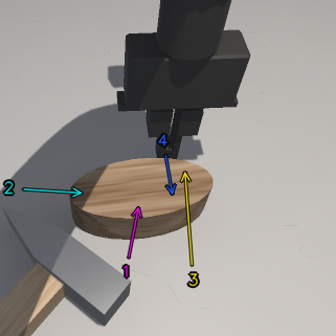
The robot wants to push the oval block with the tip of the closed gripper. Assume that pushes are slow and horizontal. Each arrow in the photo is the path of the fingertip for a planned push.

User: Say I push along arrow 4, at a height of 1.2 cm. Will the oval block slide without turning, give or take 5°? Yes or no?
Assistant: No
